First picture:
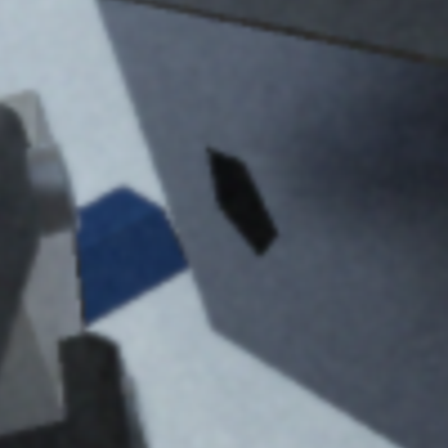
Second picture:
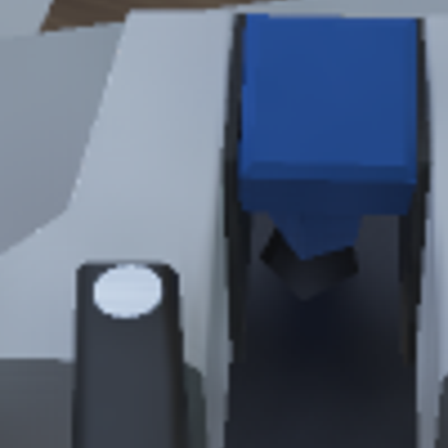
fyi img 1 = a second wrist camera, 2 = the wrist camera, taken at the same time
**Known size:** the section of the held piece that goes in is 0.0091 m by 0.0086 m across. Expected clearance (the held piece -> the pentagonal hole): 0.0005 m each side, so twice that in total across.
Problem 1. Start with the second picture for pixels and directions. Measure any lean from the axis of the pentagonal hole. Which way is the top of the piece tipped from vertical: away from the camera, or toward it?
toward
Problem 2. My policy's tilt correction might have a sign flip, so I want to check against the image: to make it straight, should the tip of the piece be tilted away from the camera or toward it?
The tip should be tilted toward the camera.
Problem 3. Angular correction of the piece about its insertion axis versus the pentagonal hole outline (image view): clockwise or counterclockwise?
counterclockwise
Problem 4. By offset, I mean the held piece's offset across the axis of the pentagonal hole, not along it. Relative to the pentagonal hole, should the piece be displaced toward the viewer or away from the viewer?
Toward the viewer
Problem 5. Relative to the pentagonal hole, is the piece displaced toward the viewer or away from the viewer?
Away from the viewer
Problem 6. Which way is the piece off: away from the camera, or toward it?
away
